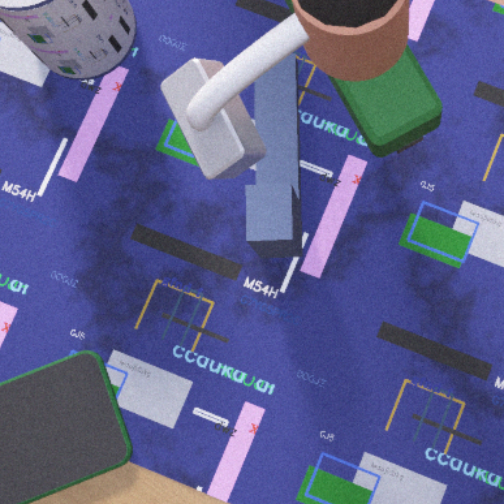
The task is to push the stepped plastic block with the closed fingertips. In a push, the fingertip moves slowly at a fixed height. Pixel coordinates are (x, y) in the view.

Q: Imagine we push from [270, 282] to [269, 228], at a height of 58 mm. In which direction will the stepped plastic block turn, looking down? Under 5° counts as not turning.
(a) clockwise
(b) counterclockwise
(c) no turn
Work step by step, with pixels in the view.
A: In the view, it goes mostly up.
The center of mass is at [276, 180]. Projected to the push's height, it's at [269, 165].
The push's line passes through the center of mass.
Pushing up, through the center of mass, slides it with almost no turn.
Answer: c
